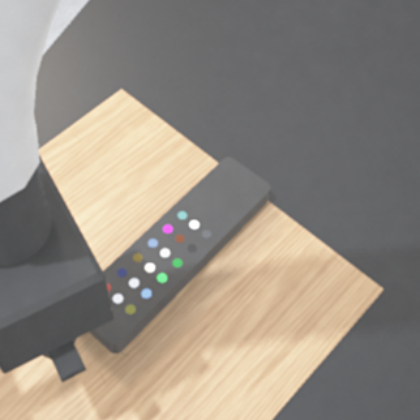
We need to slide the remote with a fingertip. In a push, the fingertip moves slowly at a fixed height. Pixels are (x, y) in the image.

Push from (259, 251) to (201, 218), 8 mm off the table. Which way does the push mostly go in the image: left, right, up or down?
left

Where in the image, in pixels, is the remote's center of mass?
(176, 248)

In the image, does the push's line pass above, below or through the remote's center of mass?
Above it

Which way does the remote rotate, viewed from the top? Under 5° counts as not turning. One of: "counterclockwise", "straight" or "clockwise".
counterclockwise
